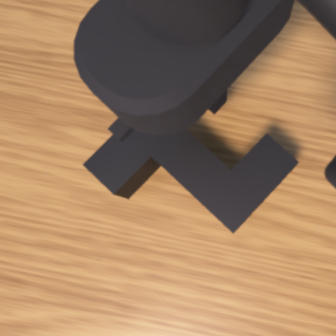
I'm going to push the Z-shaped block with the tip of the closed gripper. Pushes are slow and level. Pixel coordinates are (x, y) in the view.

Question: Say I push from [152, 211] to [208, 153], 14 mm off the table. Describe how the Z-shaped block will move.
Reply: It slides along with almost no turn.
